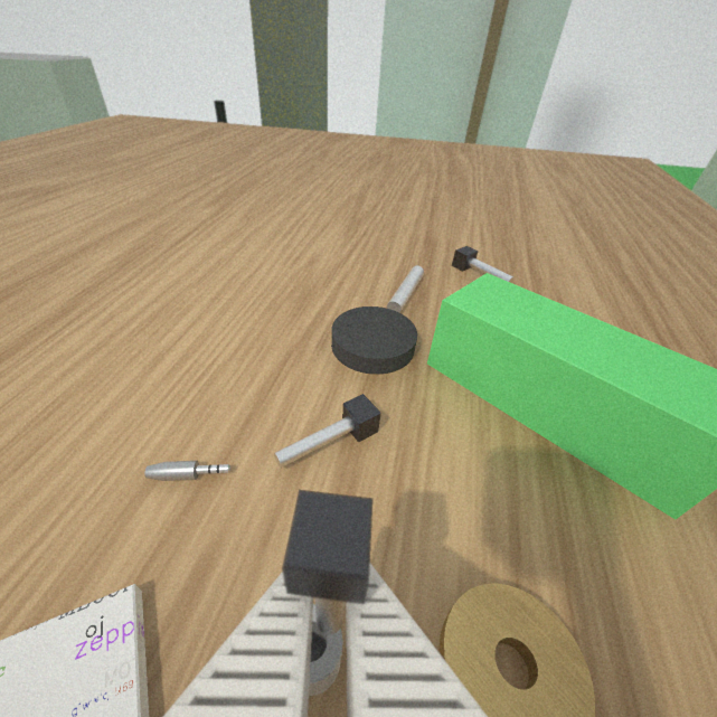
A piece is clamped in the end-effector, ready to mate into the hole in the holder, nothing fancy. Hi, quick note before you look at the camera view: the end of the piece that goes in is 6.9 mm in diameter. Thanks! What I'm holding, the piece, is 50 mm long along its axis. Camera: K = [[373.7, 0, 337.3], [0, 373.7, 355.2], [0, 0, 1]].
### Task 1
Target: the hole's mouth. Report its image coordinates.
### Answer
(310, 640)
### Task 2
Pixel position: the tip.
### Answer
(329, 618)
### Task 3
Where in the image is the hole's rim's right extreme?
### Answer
(327, 640)
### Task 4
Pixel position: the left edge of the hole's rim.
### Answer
(293, 640)
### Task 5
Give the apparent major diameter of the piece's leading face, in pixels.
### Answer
32
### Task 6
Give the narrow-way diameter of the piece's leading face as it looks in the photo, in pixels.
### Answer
27
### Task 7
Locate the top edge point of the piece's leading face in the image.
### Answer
(329, 603)
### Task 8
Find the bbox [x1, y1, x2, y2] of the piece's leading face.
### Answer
[316, 603, 342, 635]
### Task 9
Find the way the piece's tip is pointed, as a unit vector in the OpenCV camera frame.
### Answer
[-0.02, 0.77, 0.64]
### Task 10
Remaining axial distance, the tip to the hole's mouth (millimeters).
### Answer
Can't tell exactly from nearly end-on: about 0 to 12 mm. A side view would settle it.
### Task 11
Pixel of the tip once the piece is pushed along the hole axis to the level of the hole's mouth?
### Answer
(329, 628)
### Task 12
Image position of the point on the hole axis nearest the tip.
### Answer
(309, 631)
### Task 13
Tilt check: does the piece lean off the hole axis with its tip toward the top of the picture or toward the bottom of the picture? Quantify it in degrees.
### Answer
1° down
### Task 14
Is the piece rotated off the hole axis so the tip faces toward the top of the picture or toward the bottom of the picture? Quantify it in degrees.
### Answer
1° down
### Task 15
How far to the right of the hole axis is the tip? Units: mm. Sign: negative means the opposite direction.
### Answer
5
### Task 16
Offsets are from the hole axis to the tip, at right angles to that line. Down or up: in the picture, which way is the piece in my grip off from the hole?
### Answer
up
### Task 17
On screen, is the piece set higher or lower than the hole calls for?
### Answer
higher
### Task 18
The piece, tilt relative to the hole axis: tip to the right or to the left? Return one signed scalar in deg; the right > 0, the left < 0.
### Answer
0
